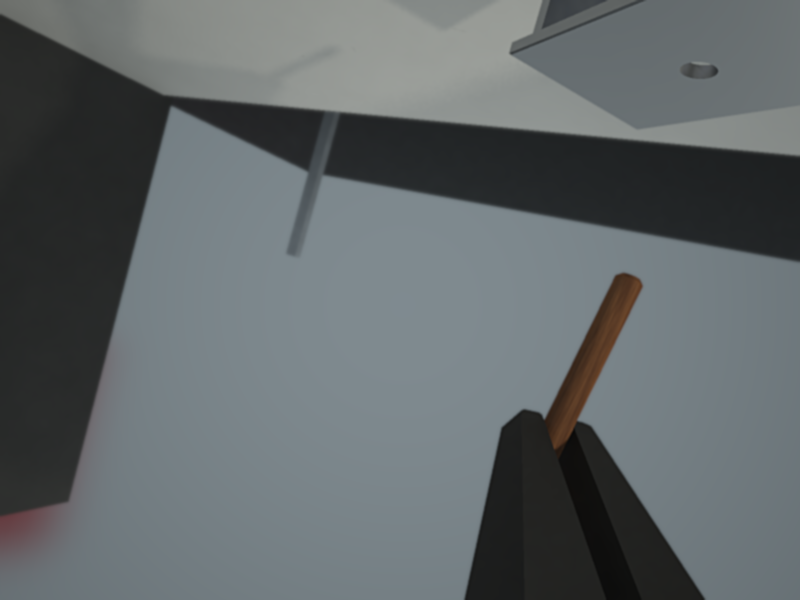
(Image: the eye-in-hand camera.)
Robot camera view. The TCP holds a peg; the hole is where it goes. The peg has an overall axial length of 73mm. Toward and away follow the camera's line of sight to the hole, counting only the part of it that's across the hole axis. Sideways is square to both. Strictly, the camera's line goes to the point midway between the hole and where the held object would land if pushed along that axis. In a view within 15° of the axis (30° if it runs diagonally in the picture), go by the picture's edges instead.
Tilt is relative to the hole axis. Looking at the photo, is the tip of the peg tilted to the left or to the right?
To the right.
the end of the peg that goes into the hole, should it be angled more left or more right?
left
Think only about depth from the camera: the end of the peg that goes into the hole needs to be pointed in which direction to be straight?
Toward the camera
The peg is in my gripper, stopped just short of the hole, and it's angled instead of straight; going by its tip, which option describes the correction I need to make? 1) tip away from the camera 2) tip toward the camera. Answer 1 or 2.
2
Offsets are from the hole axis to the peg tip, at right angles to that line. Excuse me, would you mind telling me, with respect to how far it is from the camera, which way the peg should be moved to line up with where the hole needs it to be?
Nearer the camera
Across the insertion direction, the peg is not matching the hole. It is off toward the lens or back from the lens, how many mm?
Back from the lens, 4 mm.
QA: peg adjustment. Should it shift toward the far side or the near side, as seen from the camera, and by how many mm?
Near side, 4 mm
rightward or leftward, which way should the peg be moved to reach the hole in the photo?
rightward
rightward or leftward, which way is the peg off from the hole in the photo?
leftward
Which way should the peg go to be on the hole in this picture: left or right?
right
